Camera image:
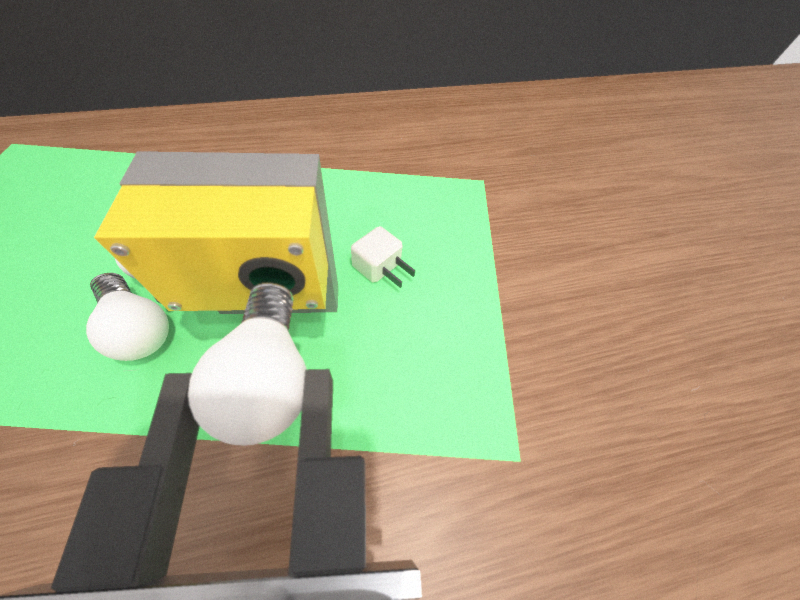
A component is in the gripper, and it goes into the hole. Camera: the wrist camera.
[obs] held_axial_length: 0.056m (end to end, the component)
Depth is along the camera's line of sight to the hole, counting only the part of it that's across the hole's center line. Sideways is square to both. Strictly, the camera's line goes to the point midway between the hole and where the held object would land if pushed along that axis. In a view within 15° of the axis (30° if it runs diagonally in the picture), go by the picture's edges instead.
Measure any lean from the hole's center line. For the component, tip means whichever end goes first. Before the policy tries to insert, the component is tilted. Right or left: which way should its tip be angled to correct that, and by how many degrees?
Left, 3 degrees
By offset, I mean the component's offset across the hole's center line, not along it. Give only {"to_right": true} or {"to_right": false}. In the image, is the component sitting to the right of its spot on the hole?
{"to_right": true}
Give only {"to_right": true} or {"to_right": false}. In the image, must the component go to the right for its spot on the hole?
{"to_right": false}
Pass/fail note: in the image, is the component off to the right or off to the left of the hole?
Off to the right
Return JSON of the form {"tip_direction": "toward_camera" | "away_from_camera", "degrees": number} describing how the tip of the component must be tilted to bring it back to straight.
{"tip_direction": "toward_camera", "degrees": 6}
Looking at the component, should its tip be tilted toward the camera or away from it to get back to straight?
toward
